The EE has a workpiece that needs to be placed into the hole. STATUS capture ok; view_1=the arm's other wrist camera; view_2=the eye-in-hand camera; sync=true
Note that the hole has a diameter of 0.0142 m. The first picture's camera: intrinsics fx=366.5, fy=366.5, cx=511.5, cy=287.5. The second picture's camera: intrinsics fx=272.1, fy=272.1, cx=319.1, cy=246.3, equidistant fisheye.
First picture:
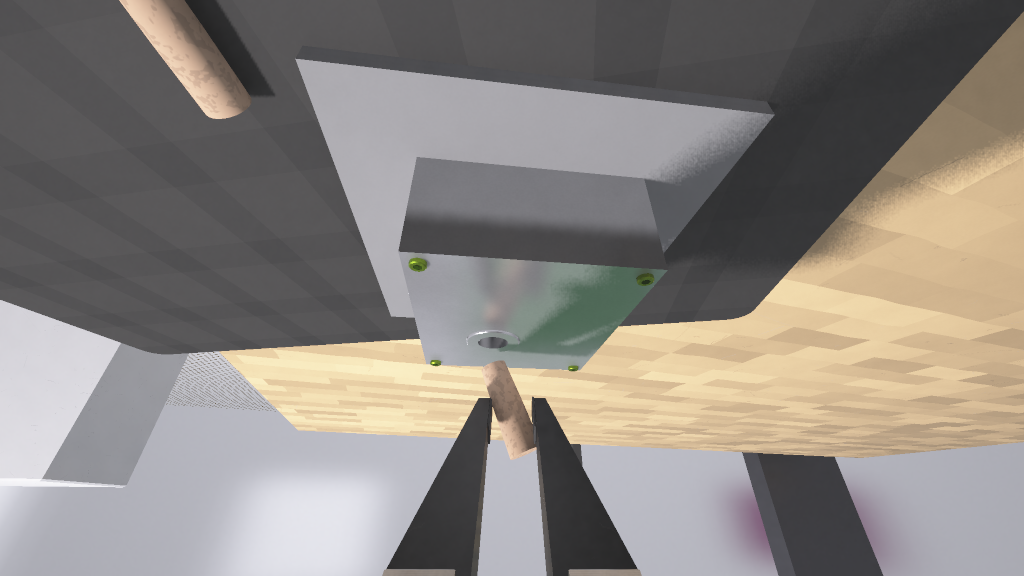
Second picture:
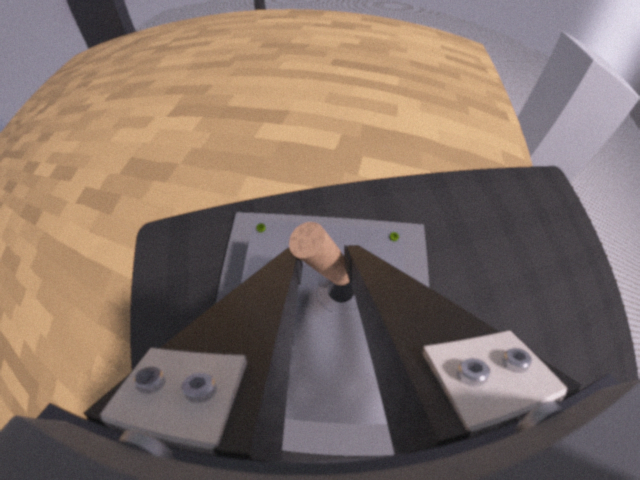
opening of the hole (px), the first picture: (493, 342)
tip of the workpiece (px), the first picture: (493, 366)
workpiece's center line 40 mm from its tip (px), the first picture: (525, 452)
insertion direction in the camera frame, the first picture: [0.00, -0.86, 0.51]
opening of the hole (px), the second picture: (341, 289)
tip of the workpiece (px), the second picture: (341, 273)
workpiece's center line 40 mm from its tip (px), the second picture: (307, 239)
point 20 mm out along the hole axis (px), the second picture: (344, 276)
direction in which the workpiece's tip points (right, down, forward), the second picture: [0.38, 0.38, 0.84]
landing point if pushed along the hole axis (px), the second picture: (340, 279)
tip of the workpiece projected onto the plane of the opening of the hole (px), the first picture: (493, 347)
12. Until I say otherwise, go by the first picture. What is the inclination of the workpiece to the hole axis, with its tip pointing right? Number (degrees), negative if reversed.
-22
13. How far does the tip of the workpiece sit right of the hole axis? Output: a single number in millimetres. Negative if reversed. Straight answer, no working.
0
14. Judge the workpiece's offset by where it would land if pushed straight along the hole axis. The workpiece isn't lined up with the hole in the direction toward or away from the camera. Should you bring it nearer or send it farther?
Nearer
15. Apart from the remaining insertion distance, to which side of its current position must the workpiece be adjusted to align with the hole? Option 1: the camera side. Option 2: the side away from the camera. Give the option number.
1
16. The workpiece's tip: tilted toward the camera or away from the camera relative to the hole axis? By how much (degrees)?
away, 1°
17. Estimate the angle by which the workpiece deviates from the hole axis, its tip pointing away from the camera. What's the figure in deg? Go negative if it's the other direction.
1
